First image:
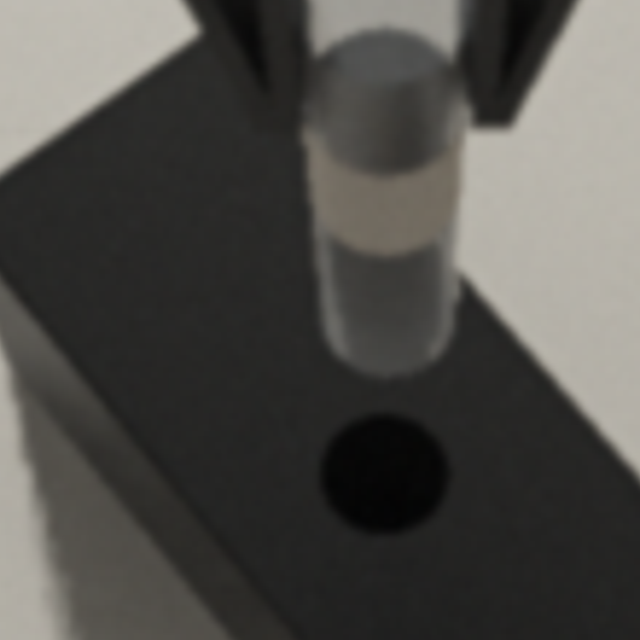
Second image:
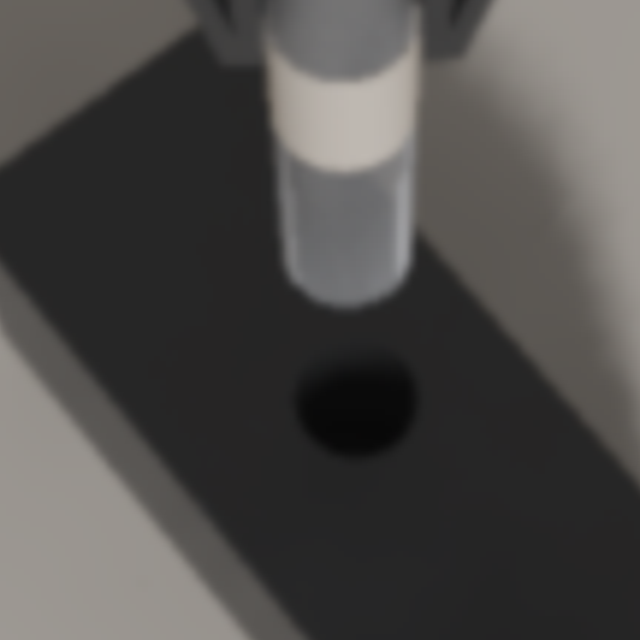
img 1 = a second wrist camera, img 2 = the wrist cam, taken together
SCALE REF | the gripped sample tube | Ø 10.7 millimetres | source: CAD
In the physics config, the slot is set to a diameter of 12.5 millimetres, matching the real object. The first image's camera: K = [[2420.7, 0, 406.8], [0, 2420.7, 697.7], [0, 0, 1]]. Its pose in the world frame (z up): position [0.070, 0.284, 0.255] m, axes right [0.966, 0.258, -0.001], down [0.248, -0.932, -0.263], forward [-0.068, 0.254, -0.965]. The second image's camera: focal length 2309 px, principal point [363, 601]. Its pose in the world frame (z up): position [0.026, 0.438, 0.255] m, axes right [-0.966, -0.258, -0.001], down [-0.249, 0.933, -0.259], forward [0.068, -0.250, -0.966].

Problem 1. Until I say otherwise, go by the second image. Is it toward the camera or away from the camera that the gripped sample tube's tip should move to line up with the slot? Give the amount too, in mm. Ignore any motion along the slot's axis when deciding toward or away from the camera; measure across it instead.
0 mm

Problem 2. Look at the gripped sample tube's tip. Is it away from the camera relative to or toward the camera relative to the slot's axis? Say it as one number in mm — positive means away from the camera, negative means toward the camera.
0
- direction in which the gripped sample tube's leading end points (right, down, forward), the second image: [0.00, 0.29, 0.96]
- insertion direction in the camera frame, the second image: [0.00, 0.26, 0.97]
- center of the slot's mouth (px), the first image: [384, 474]
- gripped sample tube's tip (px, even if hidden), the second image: [346, 252]
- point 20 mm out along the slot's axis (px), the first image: [382, 393]
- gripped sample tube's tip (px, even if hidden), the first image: [388, 319]
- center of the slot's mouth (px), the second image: [356, 399]
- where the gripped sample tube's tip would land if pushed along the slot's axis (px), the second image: [349, 398]
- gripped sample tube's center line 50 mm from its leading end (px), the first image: [383, 6]

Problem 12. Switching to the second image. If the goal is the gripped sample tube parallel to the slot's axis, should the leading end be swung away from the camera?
yes
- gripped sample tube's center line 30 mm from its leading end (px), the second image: [343, 71]

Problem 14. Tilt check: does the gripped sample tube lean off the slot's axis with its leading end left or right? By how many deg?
0 degrees

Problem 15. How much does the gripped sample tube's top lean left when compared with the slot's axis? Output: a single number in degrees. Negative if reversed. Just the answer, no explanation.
0
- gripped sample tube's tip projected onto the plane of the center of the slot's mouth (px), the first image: [391, 475]
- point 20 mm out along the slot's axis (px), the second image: [355, 324]
